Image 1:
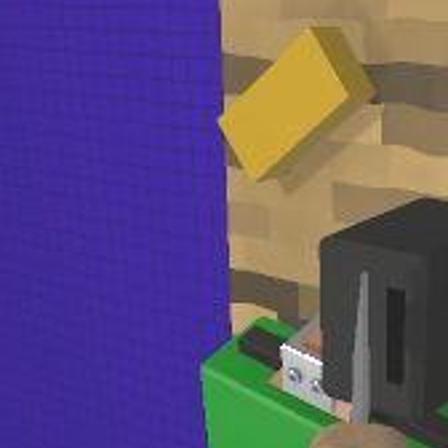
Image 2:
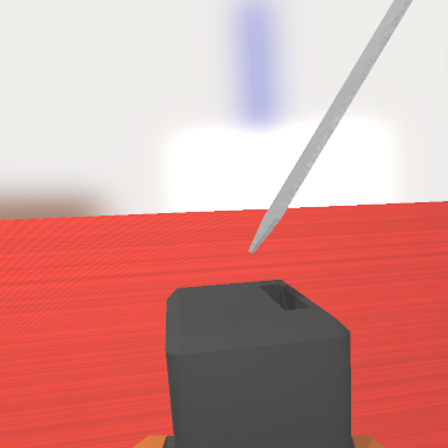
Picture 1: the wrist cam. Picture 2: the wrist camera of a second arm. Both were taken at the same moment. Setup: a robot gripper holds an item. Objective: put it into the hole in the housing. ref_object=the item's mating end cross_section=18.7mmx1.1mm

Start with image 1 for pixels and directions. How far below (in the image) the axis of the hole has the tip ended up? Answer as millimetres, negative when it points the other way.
-10
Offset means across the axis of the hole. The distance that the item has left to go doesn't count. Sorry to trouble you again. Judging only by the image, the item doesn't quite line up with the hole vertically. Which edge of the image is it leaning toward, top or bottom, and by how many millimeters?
Top, 10 mm
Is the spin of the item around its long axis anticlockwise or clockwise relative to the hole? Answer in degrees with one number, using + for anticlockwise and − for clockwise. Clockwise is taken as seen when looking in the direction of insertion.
-5
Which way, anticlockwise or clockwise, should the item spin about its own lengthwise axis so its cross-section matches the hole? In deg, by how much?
anticlockwise, 5 degrees
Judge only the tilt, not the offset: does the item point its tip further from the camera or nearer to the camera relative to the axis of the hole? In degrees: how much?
further, 30 degrees
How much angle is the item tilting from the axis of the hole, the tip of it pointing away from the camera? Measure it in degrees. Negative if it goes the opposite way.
30
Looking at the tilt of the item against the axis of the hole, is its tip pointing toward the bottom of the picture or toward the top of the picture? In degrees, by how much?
up, 19 degrees
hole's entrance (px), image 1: [395, 337]
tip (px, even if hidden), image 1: [360, 303]
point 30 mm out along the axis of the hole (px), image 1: [311, 386]
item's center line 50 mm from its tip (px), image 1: [359, 407]
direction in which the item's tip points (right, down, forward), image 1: [0.02, -0.43, 0.90]
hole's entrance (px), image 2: [281, 295]
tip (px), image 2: [250, 252]
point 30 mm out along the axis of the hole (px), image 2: [275, 132]
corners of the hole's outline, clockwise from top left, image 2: [258, 285], [279, 284], [310, 307], [284, 310]
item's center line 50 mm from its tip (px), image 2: [378, 40]
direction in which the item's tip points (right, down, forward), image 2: [-0.52, 0.85, 0.06]
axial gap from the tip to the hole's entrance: 8 mm
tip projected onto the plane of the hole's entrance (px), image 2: [252, 287]
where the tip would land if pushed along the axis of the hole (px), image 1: [380, 292]
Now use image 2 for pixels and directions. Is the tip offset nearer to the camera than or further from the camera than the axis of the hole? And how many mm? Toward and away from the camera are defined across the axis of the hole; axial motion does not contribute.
further, 8 mm
